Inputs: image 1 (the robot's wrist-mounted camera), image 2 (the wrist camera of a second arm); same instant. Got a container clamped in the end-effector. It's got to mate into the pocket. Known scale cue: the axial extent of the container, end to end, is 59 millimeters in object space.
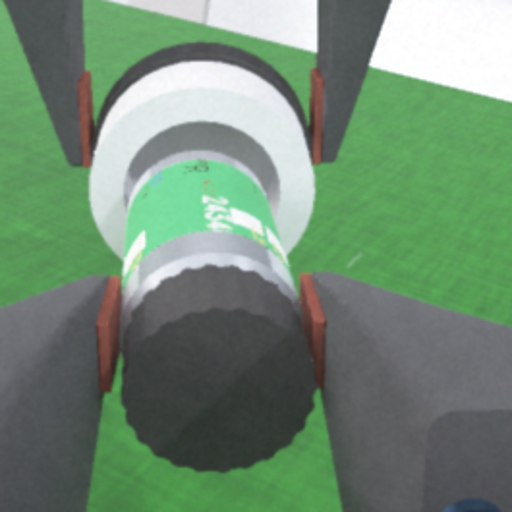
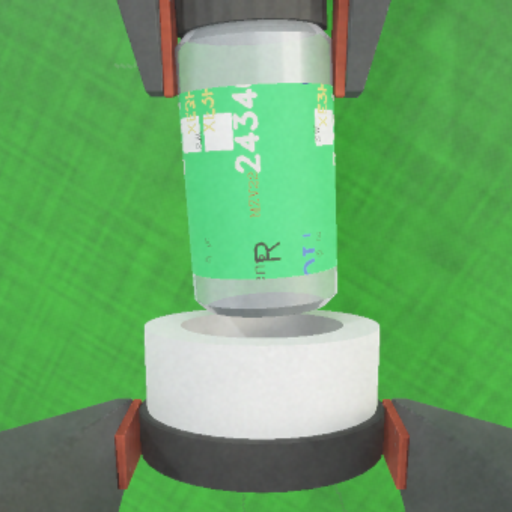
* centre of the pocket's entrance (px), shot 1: (202, 194)
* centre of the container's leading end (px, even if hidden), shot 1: (197, 213)
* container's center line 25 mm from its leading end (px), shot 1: (205, 273)
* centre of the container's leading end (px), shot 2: (266, 303)
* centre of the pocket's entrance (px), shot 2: (262, 323)
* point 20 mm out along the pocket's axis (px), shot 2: (262, 214)
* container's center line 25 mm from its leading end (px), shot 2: (259, 166)
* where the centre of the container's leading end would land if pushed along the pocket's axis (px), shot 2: (266, 321)
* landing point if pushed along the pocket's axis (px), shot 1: (197, 205)

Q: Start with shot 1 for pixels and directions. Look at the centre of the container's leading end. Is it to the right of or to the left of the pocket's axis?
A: left

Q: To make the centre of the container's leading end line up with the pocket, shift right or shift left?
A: right

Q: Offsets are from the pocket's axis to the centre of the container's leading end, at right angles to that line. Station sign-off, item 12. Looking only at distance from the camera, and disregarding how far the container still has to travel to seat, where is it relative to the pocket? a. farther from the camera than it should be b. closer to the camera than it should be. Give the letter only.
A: a

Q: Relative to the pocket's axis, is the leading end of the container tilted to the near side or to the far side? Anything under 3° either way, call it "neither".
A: far side

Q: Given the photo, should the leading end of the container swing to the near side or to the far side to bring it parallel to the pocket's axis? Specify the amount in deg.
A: 4° to the near side

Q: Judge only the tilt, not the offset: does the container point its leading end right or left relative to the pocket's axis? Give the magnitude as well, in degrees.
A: 3° left

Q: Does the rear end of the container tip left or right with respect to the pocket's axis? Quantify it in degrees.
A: 3° right

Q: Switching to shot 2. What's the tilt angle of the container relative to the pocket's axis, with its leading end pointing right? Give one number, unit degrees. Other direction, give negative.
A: +3

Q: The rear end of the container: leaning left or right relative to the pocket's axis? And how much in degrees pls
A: 3° left
